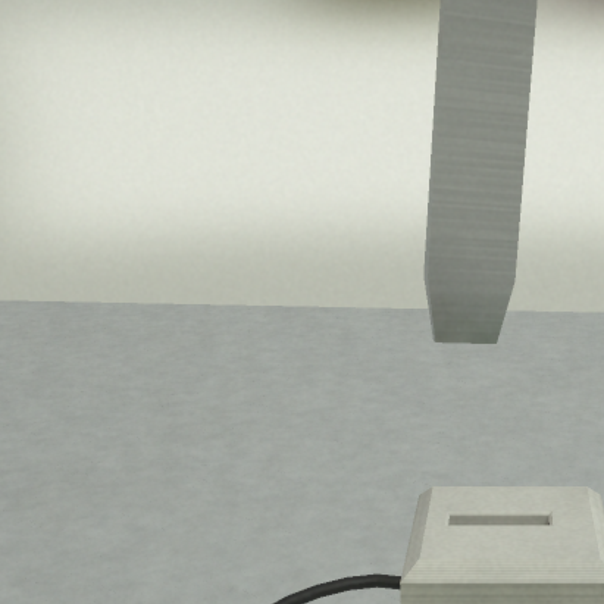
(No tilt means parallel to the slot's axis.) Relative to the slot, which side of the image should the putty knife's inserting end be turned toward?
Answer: Right
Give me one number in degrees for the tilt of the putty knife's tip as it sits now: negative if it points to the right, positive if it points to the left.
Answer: +5°
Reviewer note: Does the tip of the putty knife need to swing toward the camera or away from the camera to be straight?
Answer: The tip needs to swing 5° away from the camera.
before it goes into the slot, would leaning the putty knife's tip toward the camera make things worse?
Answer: yes
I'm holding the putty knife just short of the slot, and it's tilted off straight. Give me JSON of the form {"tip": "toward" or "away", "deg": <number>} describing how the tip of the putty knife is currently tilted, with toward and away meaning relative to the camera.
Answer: {"tip": "toward", "deg": 5}
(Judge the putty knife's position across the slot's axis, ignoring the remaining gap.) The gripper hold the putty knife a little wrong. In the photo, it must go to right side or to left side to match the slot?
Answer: Right side
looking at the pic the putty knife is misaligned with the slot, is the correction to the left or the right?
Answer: to the right
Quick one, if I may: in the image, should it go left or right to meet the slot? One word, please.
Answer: right
